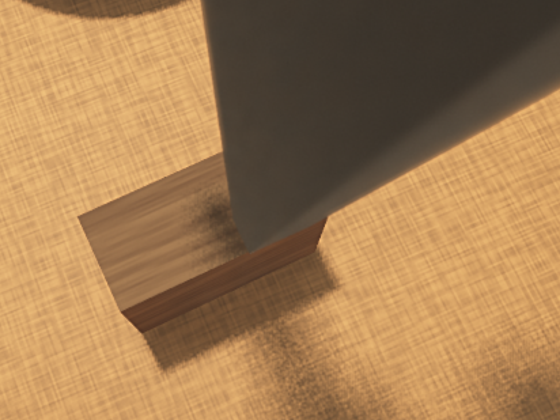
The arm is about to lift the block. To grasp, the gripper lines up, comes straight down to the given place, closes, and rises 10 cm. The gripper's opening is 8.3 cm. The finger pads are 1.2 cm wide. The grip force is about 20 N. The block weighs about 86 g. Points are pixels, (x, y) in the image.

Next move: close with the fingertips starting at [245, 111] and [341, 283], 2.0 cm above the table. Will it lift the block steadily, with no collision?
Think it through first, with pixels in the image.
Way in: clear.
The fingers overlap it by 2.5 cm from their tips.
Width at the pads: 3.8 cm
Once gripped, the pads press on it head-on.
Weight: about 86 g
Center of mass: [206, 235], 3.9 cm horizontally from the middle of where it's gripped
The pads can hold that.
Answer: Yes
